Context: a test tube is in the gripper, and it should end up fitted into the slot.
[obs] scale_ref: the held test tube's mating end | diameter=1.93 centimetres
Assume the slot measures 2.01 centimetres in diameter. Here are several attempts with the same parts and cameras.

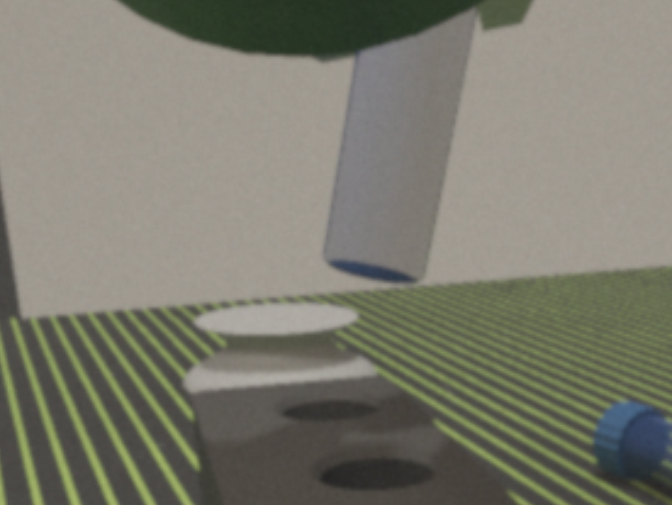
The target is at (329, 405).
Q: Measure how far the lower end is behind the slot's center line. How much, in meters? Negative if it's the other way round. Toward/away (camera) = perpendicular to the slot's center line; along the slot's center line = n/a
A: -0.0163
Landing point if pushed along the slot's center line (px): (379, 425)

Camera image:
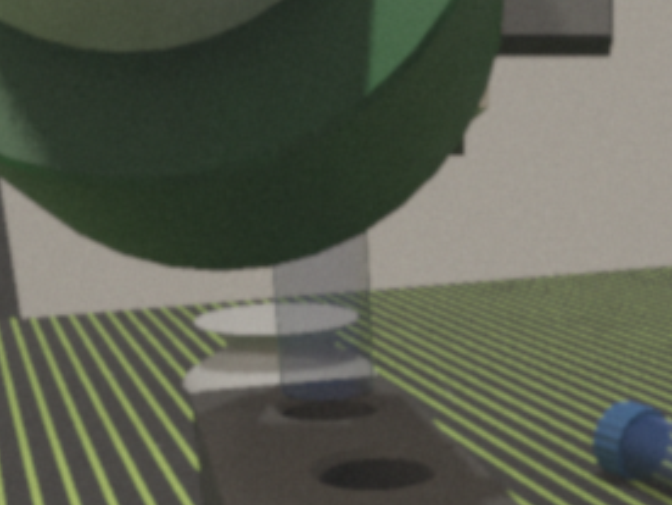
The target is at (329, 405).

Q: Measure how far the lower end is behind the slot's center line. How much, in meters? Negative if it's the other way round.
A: -0.0001

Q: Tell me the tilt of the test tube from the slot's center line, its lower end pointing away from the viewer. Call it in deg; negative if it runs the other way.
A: 0
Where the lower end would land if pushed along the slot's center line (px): (328, 405)

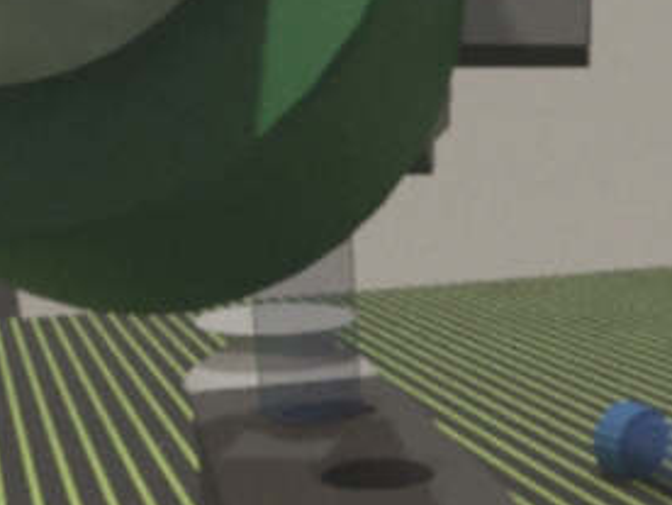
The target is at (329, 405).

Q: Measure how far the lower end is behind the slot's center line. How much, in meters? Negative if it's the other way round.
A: -0.0153

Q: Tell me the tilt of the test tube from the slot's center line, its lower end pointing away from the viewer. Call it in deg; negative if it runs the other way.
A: 2
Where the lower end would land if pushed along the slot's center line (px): (312, 427)

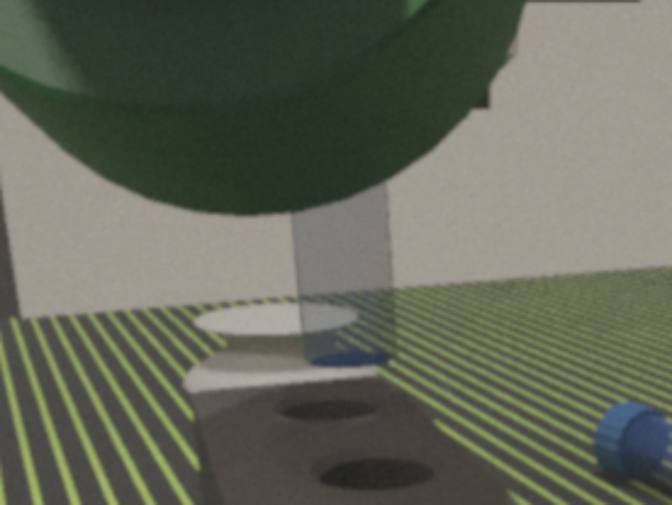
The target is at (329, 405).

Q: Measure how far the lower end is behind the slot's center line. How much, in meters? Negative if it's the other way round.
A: -0.0014

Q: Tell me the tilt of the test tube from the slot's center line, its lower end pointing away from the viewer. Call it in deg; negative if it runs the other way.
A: -2
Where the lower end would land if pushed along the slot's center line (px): (353, 406)

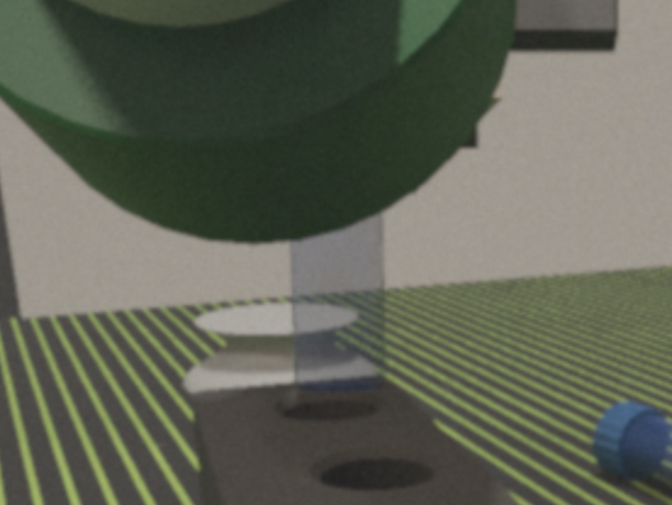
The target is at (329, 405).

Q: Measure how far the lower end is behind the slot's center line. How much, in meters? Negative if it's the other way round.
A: 0.0041

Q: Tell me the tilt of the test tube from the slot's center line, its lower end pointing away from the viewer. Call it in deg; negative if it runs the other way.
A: -10
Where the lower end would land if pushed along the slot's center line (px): (341, 399)

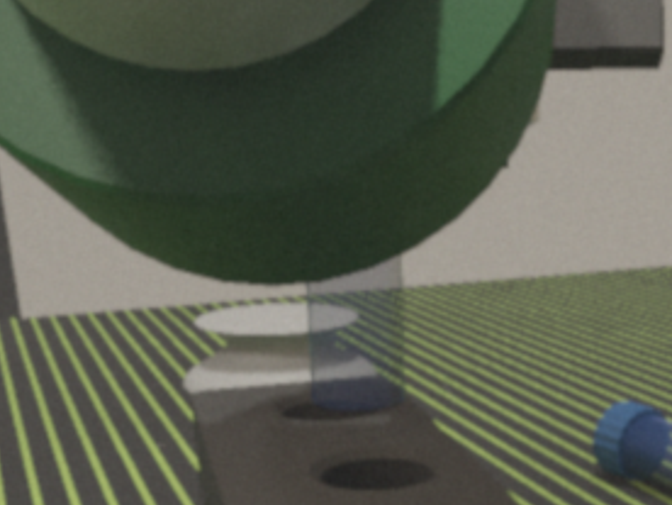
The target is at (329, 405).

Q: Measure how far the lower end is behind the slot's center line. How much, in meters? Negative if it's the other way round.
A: -0.0012

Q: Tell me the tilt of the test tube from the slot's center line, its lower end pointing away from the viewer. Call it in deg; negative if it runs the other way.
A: 1
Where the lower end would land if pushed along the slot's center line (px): (359, 405)

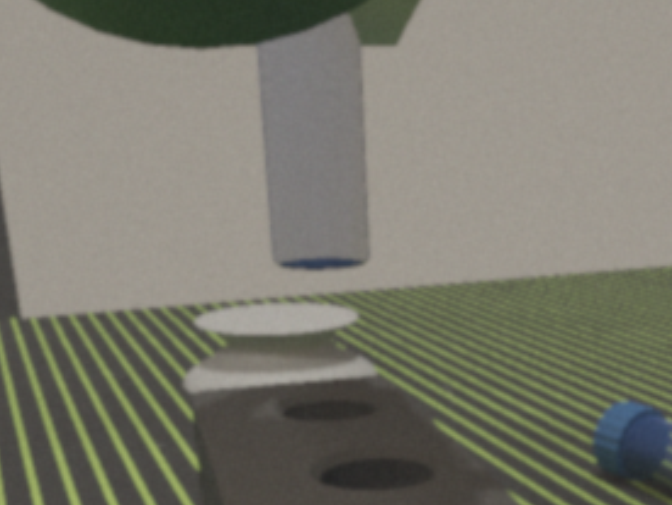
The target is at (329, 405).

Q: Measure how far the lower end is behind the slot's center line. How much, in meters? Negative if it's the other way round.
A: 0.0000

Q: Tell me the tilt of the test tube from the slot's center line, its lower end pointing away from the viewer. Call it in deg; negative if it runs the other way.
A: 0
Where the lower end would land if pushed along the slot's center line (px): (329, 405)

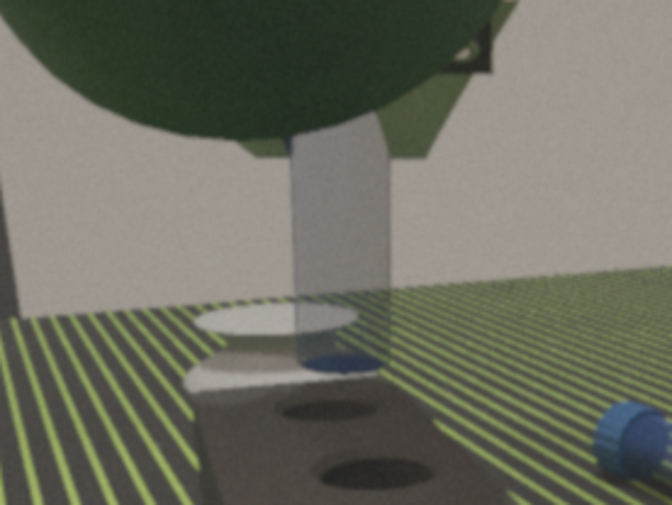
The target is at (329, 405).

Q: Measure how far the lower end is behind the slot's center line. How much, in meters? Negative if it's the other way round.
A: -0.0011

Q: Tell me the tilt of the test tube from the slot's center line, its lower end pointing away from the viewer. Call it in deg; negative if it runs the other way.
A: 1
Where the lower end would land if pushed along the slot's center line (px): (345, 406)
